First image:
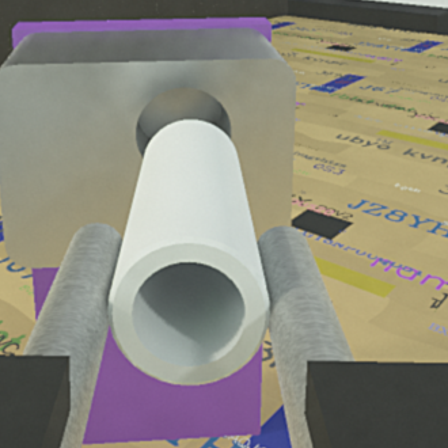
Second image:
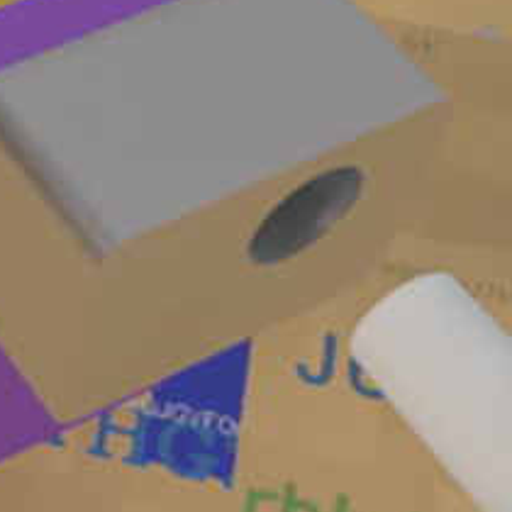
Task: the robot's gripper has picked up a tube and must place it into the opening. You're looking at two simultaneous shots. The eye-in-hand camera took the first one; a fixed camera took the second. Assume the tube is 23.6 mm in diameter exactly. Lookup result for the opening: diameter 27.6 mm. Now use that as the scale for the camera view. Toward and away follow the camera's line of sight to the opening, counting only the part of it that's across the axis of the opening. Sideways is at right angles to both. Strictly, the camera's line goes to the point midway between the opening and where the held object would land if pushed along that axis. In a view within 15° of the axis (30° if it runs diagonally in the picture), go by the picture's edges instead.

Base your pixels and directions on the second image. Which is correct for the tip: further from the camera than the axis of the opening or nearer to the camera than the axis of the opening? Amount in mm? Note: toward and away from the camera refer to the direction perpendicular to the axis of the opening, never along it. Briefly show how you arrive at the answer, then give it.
The second image: tip at (403, 318), opening at (306, 216)
The first image: tip at (190, 166), opening at (183, 133)
Let g be the gap along the axis, d the offset away from the second image's camera, and s the offset to the right in the second image
s ≈ 0.9 mm
In the second image it looks 25.9 mm out along the axis: 0.93 g + 0.37 d = 25.9
In the first image it looks 8.2 mm out along the axis: 0.34 g + 0.85 d - 0.41 s = 8.2
Solving: g = 28.4 mm, d = -1.3 mm
So: nearer, 1.3 mm

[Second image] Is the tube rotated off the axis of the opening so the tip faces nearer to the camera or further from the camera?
further

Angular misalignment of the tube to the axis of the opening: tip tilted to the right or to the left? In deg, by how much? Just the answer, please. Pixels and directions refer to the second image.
right, 1°

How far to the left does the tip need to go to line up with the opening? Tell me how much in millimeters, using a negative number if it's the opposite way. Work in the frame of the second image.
0.9
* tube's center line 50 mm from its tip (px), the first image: (189, 249)
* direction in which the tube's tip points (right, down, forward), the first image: [0.01, -0.20, 0.98]
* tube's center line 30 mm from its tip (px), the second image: (509, 438)
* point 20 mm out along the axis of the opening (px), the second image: (372, 290)
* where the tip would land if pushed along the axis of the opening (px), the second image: (308, 211)
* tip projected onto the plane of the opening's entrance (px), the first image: (183, 128)
